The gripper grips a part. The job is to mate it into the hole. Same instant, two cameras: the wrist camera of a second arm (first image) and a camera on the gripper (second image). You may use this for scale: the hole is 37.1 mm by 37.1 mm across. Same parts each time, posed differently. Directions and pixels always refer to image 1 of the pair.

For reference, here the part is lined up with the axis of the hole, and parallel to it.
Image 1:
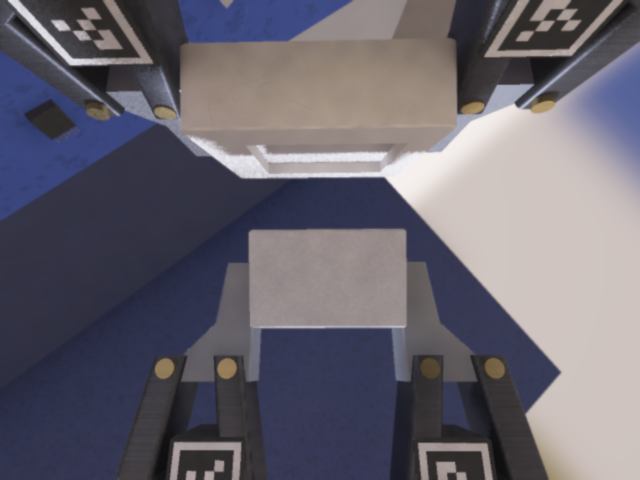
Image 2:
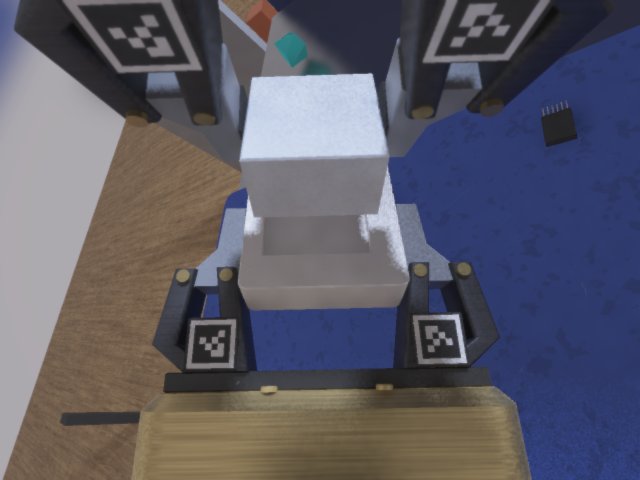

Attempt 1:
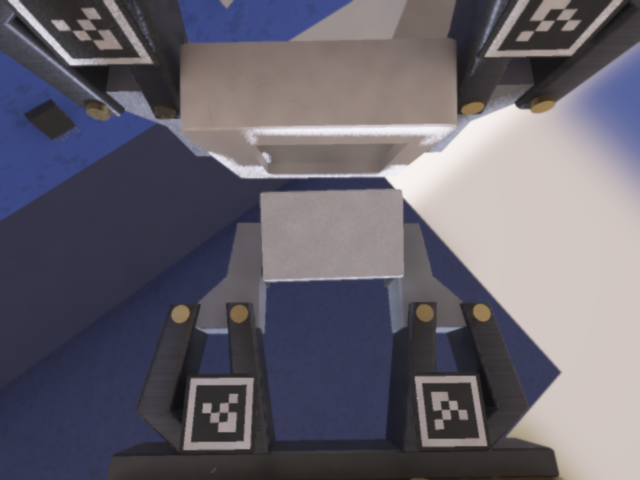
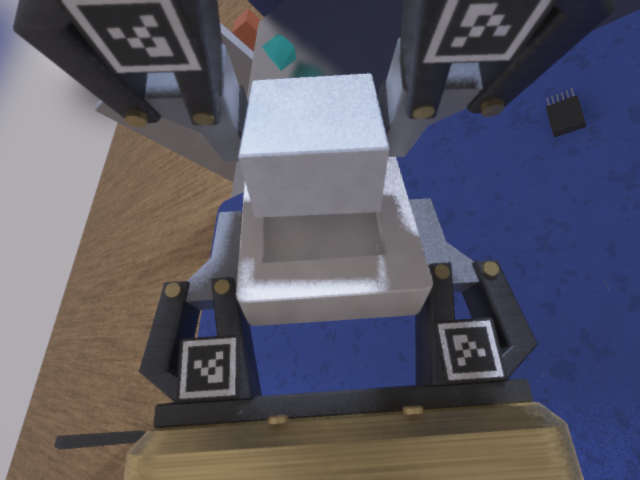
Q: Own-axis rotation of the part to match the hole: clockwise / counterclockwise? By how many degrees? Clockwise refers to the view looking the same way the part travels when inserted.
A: Counterclockwise, 3 degrees
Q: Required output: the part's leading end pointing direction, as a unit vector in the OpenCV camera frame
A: [-0.03, -1.00, -0.05]

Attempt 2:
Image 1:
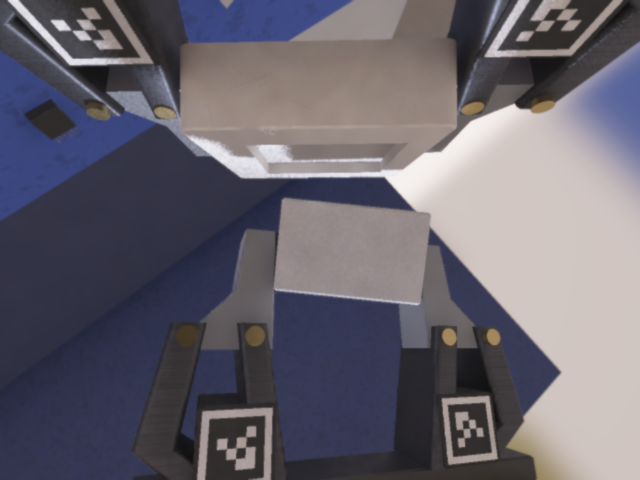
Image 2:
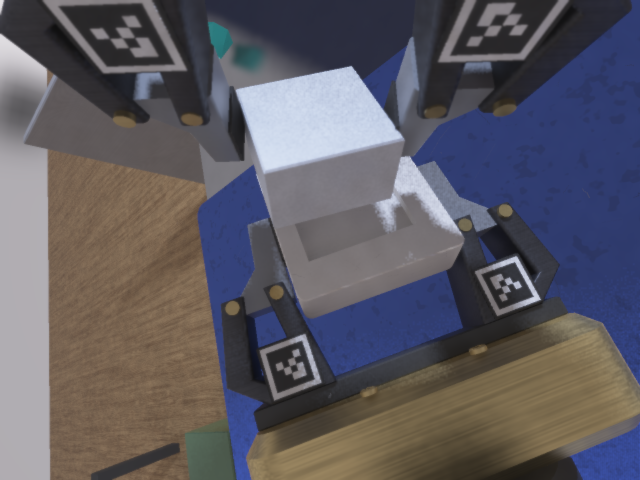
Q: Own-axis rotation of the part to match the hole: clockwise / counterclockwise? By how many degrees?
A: Counterclockwise, 1 degree
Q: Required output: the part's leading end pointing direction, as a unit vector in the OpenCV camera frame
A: [0.10, -0.99, -0.06]
